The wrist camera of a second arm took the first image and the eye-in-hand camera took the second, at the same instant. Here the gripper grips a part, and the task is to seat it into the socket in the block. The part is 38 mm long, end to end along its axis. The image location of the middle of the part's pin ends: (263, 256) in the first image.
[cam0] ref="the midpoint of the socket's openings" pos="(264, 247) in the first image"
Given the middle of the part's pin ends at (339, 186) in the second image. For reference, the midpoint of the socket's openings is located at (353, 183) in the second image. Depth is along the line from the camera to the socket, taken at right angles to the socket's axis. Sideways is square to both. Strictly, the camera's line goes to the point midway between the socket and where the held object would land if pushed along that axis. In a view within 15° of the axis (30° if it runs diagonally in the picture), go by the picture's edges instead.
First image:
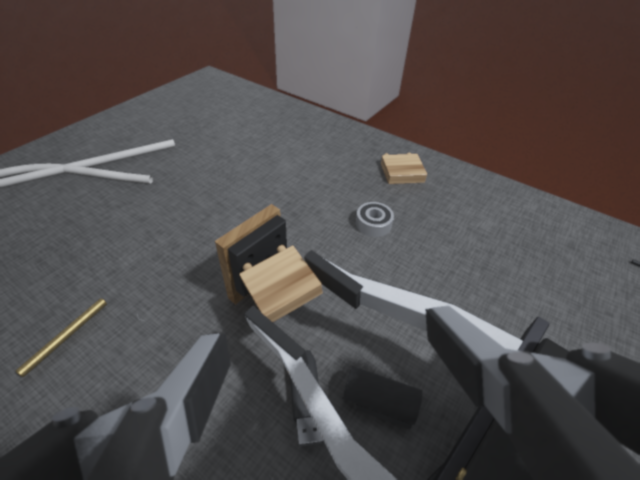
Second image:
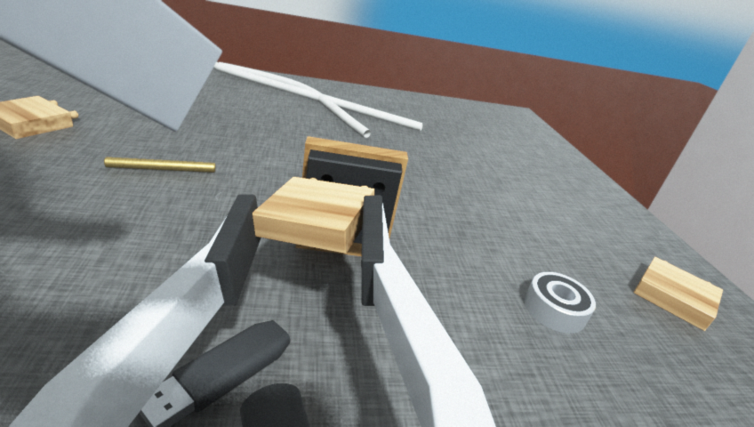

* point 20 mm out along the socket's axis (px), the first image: (288, 265)
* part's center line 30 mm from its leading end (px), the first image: (287, 293)
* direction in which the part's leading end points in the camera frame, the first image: [-0.51, -0.63, 0.59]
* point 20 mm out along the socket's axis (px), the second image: (351, 209)
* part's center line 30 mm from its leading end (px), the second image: (307, 222)
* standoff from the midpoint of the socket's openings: 5.6 mm
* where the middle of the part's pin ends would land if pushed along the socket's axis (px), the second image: (340, 179)
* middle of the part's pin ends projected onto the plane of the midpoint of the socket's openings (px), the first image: (257, 251)
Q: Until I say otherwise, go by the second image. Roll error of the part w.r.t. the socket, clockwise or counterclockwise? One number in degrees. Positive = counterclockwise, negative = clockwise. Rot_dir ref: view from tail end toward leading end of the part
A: 9
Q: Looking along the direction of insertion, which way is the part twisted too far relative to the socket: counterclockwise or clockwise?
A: counterclockwise
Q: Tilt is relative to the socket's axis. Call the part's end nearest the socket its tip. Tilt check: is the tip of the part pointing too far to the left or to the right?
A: right
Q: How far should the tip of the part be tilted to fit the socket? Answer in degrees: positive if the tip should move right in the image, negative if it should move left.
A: -18°
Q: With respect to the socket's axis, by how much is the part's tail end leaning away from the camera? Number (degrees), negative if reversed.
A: -1
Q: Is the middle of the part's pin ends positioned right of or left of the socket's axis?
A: left
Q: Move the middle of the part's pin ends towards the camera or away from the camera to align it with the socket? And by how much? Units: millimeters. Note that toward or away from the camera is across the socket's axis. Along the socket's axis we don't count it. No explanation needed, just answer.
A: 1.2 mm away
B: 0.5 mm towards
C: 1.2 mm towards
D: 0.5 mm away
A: A
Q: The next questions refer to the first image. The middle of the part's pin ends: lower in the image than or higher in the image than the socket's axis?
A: lower
